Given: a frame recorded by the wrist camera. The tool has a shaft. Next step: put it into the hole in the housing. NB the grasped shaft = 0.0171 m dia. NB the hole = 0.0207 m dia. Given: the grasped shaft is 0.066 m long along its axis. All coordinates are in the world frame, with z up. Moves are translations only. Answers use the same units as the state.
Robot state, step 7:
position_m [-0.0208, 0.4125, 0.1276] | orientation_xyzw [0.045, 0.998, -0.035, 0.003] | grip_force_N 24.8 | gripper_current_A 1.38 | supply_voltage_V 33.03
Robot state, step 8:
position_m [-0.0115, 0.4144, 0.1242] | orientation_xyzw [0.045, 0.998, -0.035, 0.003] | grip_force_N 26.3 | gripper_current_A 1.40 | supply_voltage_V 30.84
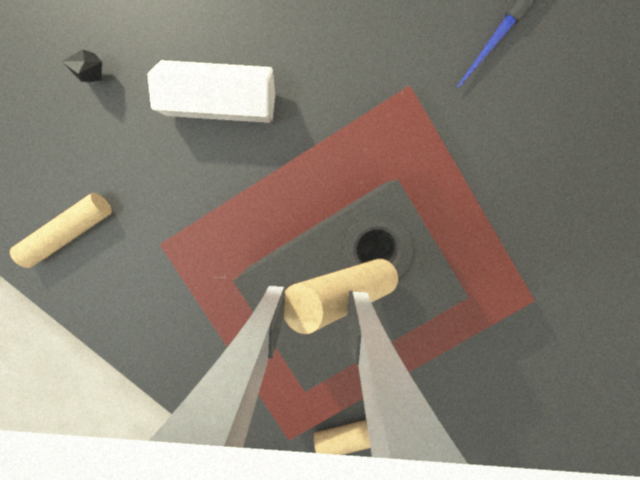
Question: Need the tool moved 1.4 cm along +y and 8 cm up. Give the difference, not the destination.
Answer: [0.0000, 0.0140, 0.0800]
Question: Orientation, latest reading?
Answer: [0.045, 0.998, -0.035, 0.003]
